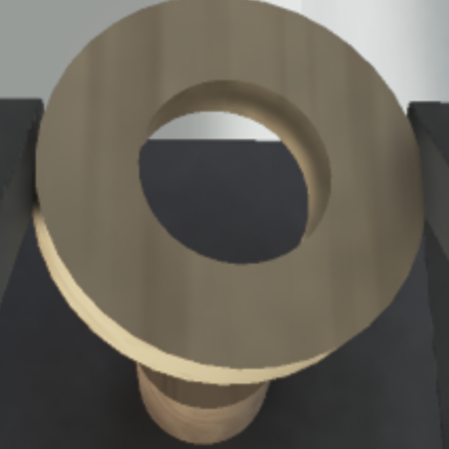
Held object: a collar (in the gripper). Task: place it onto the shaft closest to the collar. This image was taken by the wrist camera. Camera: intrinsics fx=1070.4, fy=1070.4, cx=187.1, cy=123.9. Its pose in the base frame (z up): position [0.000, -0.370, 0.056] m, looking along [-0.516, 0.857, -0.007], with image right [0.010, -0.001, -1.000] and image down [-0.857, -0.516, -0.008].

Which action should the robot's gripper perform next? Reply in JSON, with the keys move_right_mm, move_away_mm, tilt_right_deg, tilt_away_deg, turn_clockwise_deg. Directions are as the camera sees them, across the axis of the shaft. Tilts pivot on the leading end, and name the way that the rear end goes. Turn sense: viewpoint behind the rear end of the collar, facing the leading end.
{"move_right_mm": 0.2, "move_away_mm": -14.9, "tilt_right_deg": -10, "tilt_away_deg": 1, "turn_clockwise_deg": 0}
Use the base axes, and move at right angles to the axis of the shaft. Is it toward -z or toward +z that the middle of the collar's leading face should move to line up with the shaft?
+z
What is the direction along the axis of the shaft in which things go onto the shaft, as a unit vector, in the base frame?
[-0.83, 0.55, 0.00]
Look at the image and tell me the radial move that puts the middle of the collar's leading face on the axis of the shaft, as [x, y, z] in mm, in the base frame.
[-8.2, -12.4, 1.3]
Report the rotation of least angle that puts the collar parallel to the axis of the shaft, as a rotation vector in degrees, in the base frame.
[-5, -8, 2]
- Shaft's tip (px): (207, 333)
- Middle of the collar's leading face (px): (219, 195)
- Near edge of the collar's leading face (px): (200, 382)
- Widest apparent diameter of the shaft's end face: 149 px
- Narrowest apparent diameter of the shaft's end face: 146 px
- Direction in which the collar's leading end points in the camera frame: [-0.18, 0.40, 0.90]
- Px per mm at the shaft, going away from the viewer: 7.4
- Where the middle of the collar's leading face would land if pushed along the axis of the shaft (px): (216, 228)
